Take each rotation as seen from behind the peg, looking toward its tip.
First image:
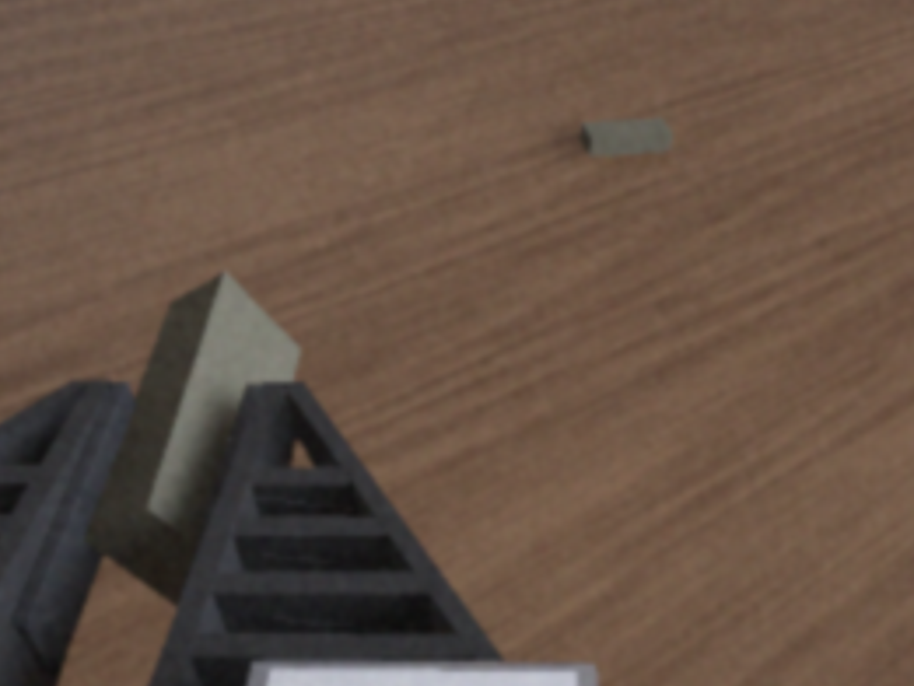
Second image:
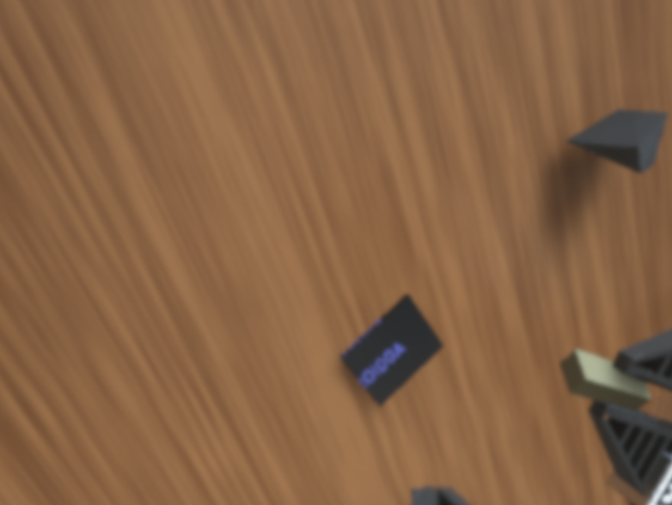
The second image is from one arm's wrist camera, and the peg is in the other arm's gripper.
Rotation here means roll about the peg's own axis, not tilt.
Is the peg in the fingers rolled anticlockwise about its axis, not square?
Yes
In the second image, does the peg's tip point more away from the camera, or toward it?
Toward
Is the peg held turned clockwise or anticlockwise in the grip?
Anticlockwise
